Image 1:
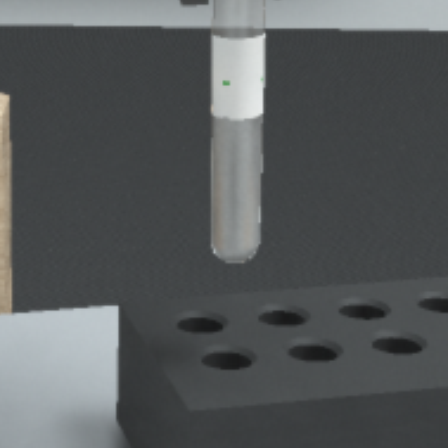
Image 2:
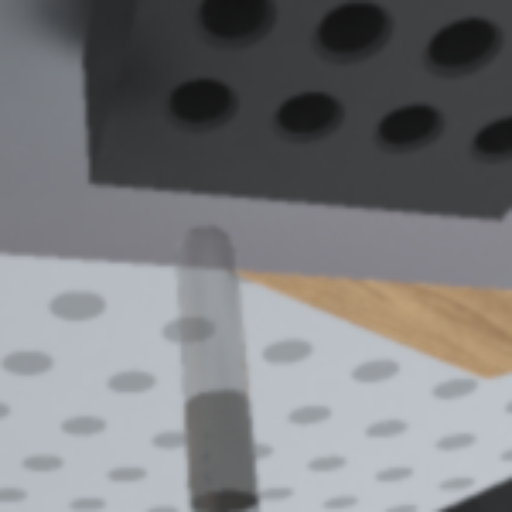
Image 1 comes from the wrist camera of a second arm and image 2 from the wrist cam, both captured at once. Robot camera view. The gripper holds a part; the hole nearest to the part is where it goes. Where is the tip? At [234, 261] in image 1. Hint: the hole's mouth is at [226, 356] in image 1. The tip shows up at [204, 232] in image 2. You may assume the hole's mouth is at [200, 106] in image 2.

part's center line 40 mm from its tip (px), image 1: [238, 19]
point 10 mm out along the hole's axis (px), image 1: [229, 303]
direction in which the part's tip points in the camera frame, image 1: [0.04, 0.91, 0.40]
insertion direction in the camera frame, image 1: [0.01, 0.91, 0.40]
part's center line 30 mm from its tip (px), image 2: [219, 440]
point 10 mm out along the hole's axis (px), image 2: [207, 165]
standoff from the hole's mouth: 19 mm
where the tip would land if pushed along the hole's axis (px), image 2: [191, 120]
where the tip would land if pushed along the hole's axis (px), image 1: [229, 364]
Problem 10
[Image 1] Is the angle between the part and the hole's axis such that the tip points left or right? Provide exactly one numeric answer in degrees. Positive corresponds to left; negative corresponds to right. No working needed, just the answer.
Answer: -2.0
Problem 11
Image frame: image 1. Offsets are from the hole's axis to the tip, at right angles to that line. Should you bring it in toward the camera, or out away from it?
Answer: Out away from it
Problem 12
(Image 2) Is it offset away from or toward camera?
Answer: Away
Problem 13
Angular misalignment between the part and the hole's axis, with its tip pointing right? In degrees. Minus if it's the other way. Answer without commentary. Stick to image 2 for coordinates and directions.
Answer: 1.7
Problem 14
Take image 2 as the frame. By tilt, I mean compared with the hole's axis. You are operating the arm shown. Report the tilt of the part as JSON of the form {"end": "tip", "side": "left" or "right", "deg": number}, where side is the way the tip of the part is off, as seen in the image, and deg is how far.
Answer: {"end": "tip", "side": "right", "deg": 1.7}
